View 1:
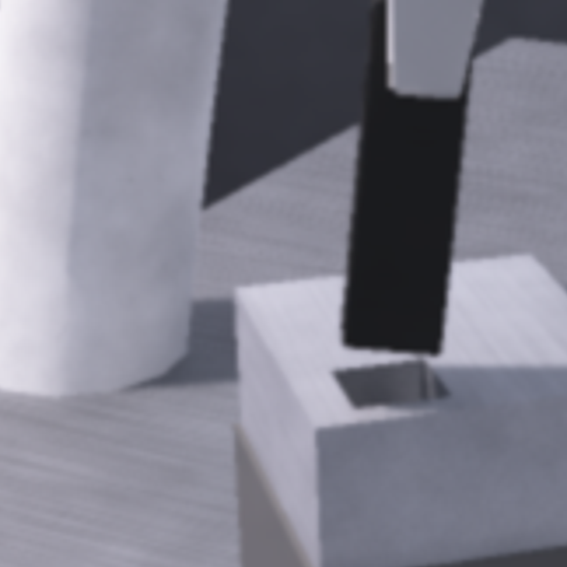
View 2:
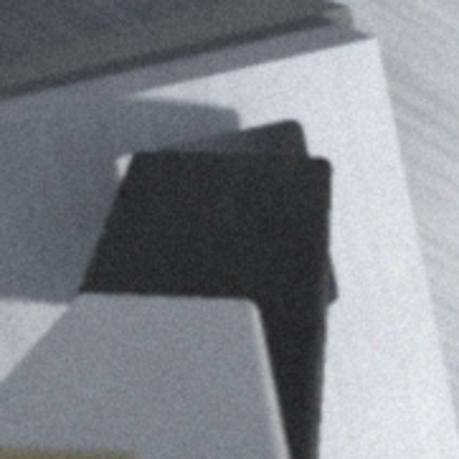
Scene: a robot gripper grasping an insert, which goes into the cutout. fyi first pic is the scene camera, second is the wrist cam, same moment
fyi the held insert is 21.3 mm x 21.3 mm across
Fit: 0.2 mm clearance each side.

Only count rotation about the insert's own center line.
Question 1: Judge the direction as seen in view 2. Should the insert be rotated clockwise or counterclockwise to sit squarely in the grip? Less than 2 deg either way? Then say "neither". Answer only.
neither
